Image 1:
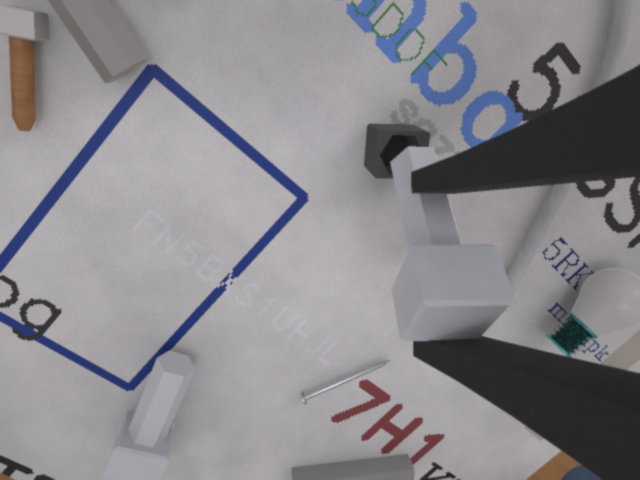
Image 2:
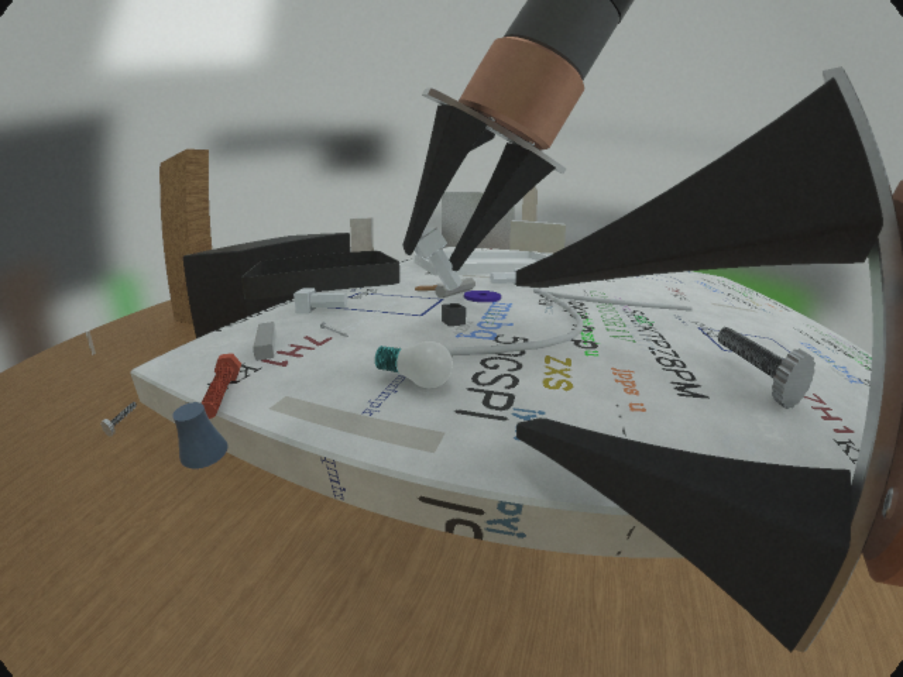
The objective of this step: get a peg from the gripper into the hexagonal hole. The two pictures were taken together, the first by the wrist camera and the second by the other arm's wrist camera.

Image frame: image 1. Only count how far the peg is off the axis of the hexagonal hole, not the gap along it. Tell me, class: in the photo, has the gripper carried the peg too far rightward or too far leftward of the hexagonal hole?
It has carried it too far leftward.
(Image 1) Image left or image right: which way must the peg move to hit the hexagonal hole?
Image right
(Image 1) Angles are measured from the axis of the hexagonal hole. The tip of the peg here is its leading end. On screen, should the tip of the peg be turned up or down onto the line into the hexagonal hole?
down
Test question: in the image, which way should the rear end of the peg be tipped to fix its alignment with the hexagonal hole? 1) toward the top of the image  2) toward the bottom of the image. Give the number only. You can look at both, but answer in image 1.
1
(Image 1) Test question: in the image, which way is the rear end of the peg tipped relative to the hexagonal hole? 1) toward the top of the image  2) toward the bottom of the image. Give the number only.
2
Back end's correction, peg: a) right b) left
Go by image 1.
a
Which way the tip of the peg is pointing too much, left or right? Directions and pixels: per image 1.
It points too much to the right.
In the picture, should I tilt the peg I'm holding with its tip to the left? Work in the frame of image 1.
Yes
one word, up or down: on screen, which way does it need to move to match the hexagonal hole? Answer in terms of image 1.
down
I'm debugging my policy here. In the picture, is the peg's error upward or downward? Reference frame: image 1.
Upward
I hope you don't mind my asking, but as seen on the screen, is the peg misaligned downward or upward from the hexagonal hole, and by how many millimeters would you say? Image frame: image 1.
Upward, 2 mm
